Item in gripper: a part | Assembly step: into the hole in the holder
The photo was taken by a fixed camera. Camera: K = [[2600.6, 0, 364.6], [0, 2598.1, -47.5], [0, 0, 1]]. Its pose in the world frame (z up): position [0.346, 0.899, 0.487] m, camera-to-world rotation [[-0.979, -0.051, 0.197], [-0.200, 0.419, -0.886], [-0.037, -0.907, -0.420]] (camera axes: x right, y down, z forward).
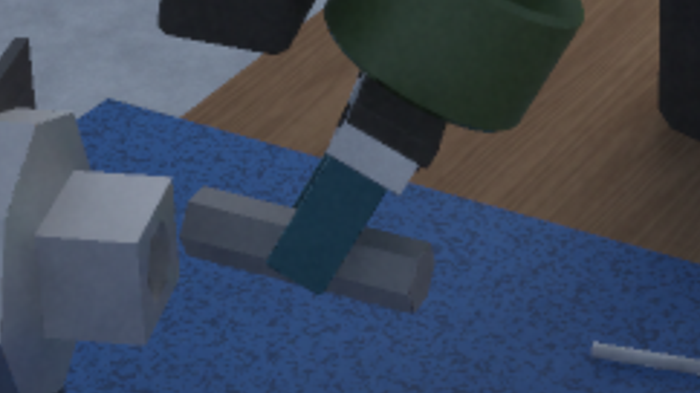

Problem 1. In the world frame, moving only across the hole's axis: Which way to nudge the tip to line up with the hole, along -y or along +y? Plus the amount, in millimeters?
+y, 23.8 mm
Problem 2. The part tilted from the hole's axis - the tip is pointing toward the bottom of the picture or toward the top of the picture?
up
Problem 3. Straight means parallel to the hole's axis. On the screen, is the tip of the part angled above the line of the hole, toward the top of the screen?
Yes
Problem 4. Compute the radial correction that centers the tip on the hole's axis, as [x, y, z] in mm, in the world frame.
[0.0, 23.8, 1.5]
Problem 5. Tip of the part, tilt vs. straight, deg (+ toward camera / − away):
-7°
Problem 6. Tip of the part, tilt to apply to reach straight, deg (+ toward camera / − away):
7°
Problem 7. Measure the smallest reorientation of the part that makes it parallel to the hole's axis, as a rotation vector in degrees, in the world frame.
[0, 4, 11]
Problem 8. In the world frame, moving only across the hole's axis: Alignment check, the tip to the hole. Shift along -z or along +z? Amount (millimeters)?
+z, 1.5 mm
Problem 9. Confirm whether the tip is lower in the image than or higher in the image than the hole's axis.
higher
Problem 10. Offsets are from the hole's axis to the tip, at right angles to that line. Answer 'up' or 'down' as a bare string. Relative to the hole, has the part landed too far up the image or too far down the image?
up
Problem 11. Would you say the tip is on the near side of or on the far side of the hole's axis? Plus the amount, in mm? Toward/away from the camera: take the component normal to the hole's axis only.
Unclear from this view: probably between 14.0 mm to the far side and 27.0 mm to the far side. A closer look or another angle would help.
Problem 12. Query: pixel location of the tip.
(194, 220)
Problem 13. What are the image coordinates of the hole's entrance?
(159, 260)
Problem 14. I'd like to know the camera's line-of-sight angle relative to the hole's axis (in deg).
75 degrees
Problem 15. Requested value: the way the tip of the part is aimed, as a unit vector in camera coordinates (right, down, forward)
[-0.92, -0.20, 0.33]
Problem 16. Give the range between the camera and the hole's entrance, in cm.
69.7 cm
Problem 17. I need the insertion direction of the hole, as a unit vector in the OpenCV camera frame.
[-0.98, -0.05, 0.20]
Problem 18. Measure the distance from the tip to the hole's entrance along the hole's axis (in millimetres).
3.2 mm
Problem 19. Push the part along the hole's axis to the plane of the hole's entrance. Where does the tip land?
(182, 219)
